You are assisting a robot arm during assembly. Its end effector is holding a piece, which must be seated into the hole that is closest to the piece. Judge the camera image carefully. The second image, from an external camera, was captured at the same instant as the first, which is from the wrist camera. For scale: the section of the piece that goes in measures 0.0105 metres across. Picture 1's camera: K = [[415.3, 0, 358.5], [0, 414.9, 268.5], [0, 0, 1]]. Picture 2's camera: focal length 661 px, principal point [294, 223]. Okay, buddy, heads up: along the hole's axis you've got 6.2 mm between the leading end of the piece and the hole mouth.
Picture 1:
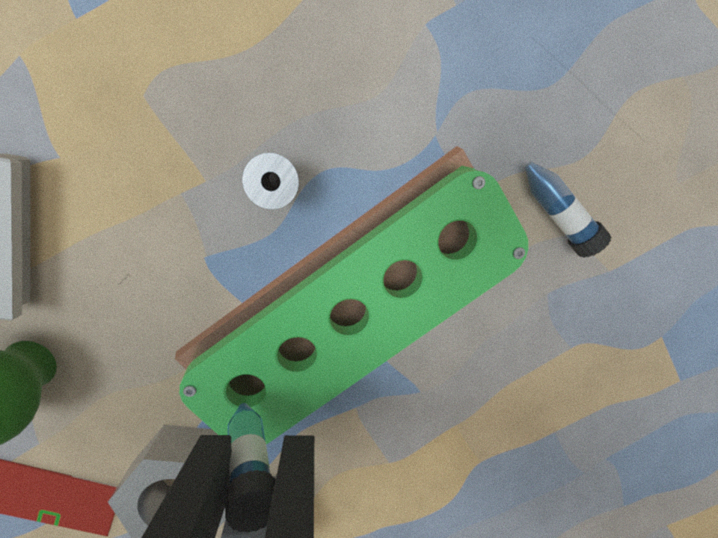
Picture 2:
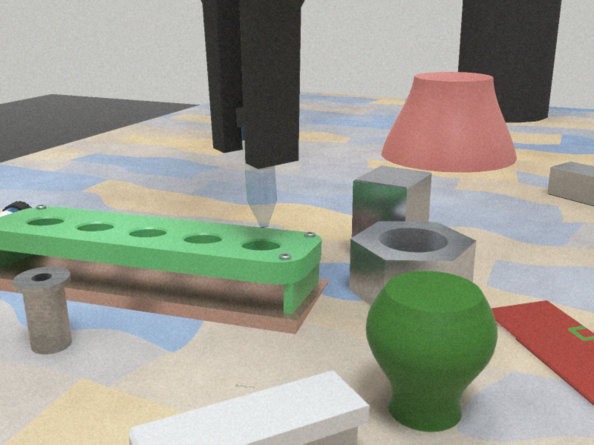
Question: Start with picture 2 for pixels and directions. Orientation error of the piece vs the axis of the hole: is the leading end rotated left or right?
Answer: Right
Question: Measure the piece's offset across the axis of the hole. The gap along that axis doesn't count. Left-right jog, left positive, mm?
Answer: 1.1 mm
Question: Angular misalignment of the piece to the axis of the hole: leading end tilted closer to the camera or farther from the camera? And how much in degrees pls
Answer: Closer, 8 degrees
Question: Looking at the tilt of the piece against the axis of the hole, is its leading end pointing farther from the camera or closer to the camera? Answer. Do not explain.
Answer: Closer
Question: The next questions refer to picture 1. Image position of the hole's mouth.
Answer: [245, 392]
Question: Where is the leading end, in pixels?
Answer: [243, 406]
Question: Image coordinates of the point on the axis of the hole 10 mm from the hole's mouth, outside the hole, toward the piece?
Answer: [242, 410]
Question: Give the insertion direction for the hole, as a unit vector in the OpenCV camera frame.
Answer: [-0.15, -0.32, 0.93]
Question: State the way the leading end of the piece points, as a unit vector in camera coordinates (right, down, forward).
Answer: [-0.31, -0.32, 0.90]
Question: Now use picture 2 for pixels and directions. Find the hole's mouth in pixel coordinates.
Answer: [261, 244]
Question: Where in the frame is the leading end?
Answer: [264, 227]
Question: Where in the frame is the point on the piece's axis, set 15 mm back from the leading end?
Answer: [261, 184]
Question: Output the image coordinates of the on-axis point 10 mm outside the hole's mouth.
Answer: [261, 216]
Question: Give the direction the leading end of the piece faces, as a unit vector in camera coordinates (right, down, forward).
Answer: [0.07, 0.99, 0.12]
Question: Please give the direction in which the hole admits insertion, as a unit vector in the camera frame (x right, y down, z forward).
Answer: [-0.02, 0.97, 0.25]
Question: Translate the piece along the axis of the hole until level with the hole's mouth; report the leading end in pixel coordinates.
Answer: [264, 244]
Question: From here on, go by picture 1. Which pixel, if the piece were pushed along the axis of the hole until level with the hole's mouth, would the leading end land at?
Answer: [245, 395]
